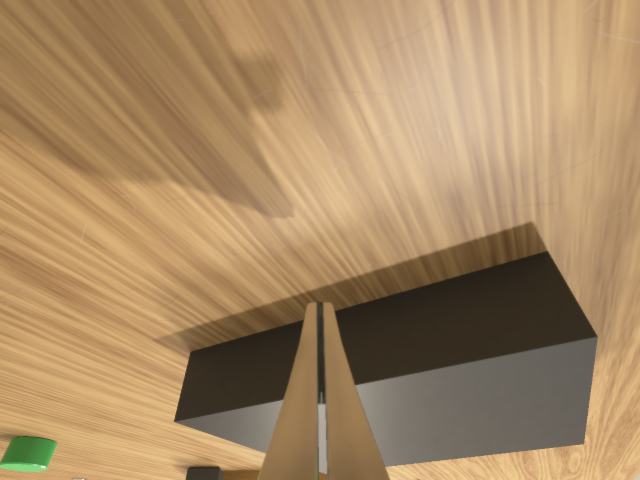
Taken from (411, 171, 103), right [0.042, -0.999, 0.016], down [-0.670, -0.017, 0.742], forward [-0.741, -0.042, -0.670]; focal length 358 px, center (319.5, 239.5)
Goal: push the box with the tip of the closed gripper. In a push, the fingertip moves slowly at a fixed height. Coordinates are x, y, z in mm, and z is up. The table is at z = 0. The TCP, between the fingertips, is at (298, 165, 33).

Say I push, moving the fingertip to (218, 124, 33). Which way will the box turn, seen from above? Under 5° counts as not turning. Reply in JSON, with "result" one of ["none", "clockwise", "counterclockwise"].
{"result": "none"}

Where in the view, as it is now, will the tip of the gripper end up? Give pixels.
(390, 386)

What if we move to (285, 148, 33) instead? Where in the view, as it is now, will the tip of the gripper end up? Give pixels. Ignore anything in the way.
(363, 324)

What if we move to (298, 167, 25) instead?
(314, 286)

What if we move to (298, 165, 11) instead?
(319, 259)

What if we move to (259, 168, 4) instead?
(309, 296)
